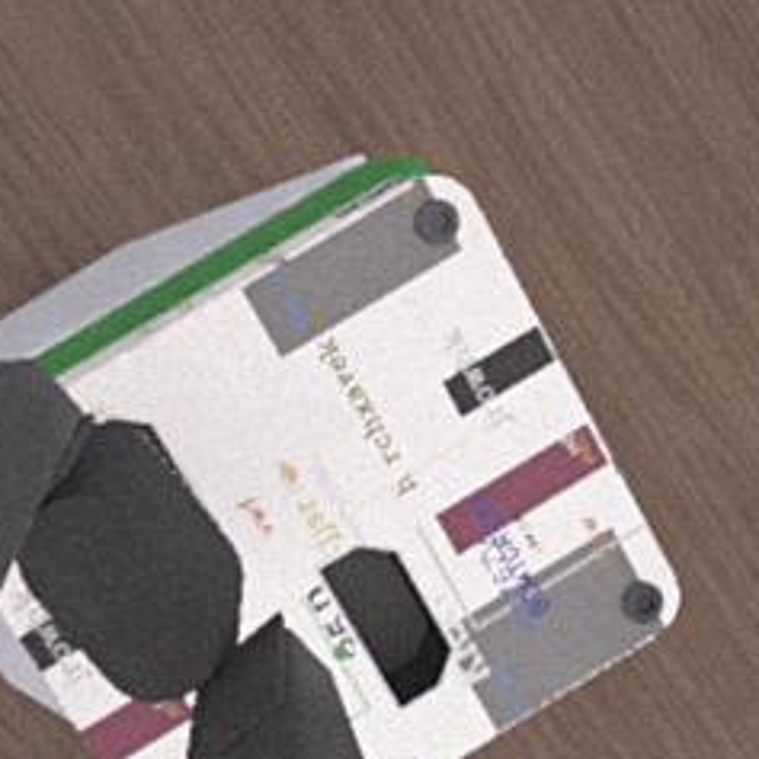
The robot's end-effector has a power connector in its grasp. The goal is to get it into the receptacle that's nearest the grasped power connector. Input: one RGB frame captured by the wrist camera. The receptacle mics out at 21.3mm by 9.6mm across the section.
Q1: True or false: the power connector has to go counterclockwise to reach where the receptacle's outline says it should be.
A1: False.

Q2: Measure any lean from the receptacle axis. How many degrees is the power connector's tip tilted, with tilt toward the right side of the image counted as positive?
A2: 9°

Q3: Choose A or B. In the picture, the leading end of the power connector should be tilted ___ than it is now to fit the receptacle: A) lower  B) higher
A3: A

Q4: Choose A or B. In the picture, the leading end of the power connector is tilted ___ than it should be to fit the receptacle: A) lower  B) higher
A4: B

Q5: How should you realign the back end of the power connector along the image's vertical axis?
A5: Tilt it up
